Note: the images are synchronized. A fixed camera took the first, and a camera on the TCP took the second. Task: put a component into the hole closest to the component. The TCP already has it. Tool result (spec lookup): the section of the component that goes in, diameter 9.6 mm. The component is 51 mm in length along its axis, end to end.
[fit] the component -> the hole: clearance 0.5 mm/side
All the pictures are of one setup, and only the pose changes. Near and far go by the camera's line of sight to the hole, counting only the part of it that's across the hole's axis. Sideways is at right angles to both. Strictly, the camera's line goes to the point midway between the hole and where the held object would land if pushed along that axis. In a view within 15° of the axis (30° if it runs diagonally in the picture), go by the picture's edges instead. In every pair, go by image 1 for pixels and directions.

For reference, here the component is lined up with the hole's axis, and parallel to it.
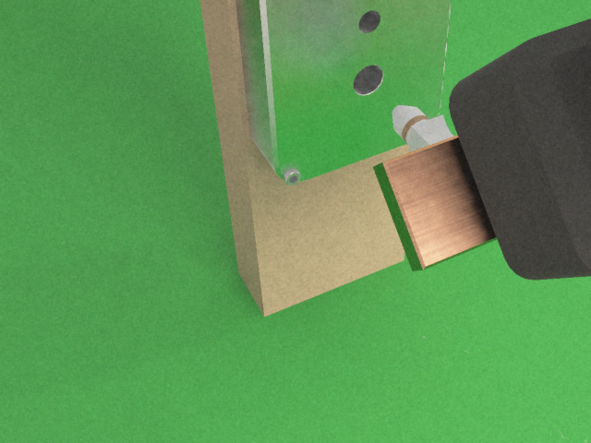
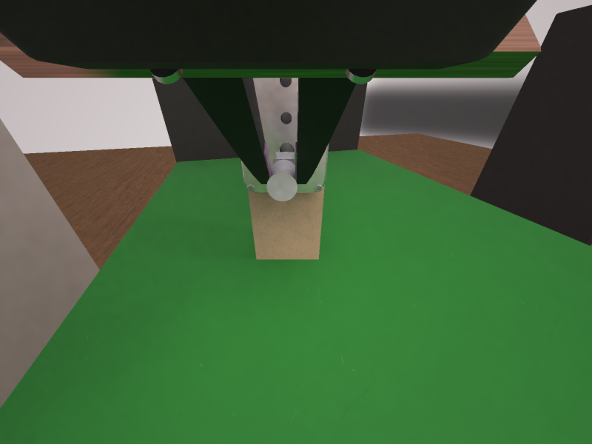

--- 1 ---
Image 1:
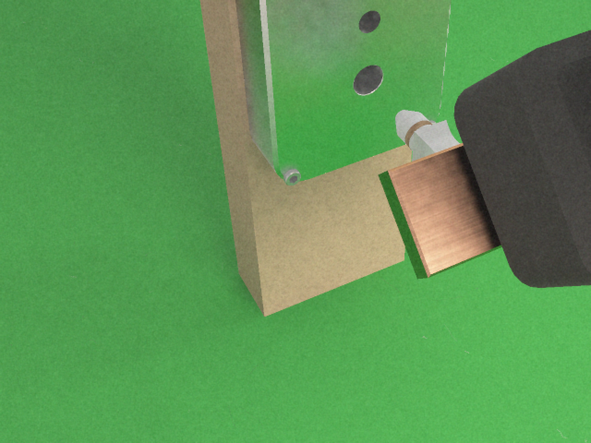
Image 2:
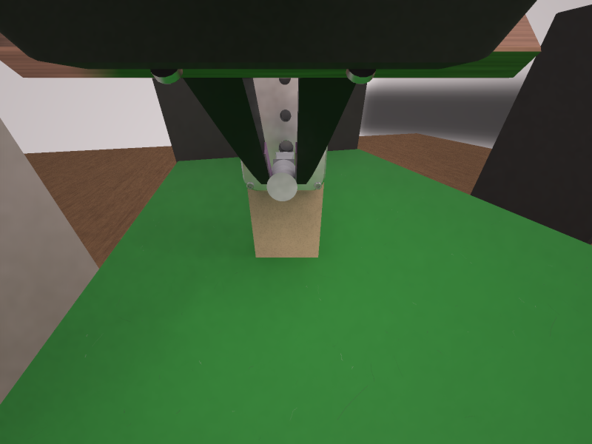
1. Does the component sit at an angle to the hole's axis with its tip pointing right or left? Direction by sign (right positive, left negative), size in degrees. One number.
0
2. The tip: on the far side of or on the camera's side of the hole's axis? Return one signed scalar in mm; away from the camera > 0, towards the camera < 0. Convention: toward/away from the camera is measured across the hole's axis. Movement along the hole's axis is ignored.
1
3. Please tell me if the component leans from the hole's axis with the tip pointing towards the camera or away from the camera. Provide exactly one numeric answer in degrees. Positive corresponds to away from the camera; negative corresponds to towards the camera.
0
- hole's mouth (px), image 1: [368, 80]
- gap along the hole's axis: 20 mm
